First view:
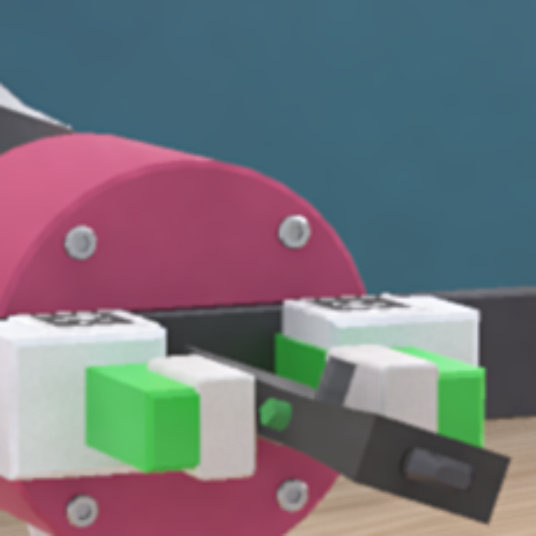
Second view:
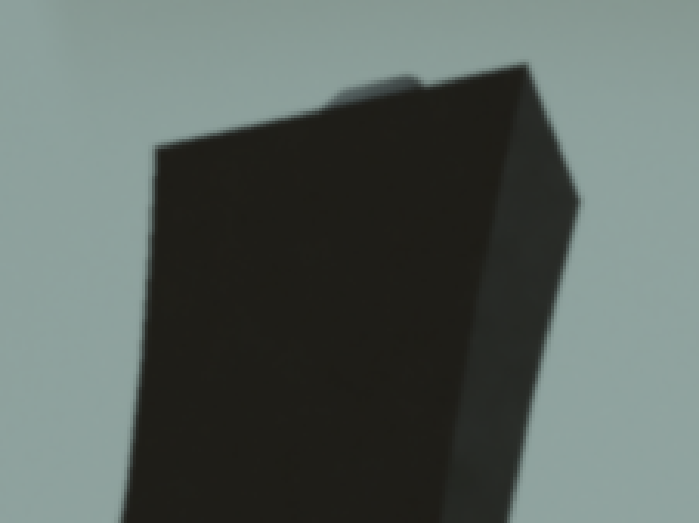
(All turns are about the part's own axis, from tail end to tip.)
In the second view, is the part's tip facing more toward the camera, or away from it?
away
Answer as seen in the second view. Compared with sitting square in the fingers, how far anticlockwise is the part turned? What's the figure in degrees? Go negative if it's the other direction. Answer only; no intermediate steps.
20.0
